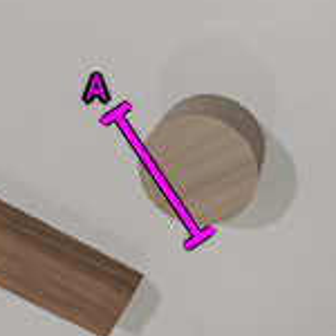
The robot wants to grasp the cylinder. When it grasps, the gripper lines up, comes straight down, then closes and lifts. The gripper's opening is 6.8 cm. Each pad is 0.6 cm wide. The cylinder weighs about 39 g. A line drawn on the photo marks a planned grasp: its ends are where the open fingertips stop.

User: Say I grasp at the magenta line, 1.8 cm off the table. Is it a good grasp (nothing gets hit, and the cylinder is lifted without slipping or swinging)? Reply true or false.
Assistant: false
